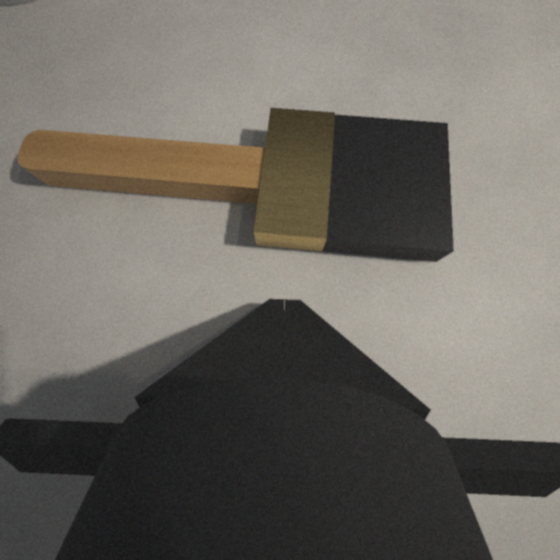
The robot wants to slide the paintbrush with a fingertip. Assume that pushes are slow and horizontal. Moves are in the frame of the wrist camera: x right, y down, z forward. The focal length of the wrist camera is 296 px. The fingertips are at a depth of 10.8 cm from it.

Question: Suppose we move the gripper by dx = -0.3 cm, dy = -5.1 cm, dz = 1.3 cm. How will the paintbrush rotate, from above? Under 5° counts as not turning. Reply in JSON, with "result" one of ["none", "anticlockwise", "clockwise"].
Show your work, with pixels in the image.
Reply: The push goes from (284, 307) to (277, 178).
In the image, it goes mostly up.
The center of mass is at (277, 177).
The push's line passes through the center of mass.
Pushing up, through the center of mass, slides it with almost no turn.
Answer: {"result": "none"}

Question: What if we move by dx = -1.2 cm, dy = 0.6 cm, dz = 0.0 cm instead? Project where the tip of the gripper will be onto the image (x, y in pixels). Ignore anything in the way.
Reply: (251, 324)

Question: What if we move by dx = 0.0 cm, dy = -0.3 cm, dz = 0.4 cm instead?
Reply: (284, 299)

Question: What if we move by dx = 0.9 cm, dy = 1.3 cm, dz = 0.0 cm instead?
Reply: (310, 342)

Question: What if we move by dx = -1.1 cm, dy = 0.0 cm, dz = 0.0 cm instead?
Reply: (255, 307)
